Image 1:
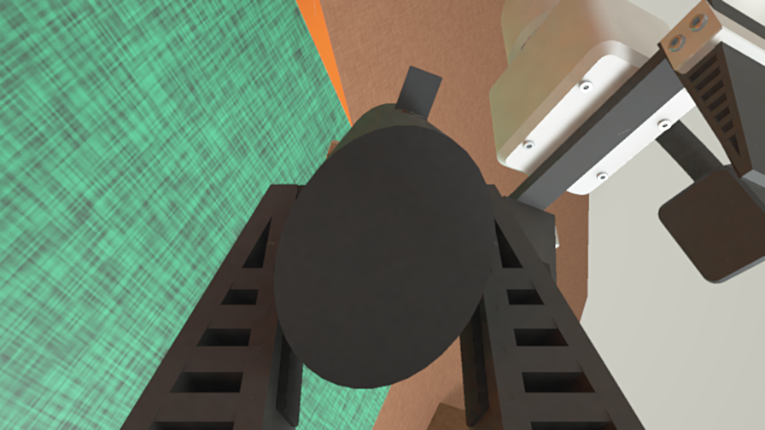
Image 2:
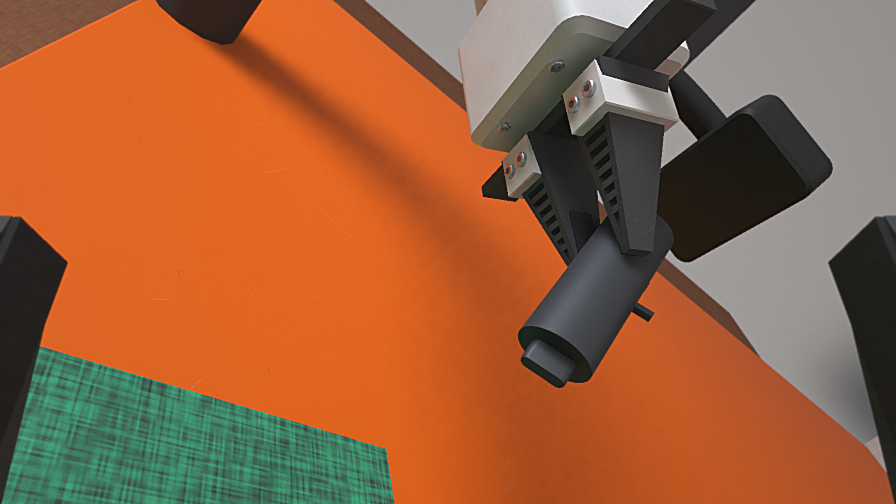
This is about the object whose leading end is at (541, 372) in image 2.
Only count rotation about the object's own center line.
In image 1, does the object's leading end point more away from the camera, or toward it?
Away
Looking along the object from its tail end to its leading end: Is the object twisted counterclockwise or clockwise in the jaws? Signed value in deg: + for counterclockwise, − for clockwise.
-20
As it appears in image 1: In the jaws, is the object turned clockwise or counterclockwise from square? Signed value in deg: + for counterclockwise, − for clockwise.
-20
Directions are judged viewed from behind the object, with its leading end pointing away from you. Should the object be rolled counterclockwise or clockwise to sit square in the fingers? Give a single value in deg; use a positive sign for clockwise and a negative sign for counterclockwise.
-20
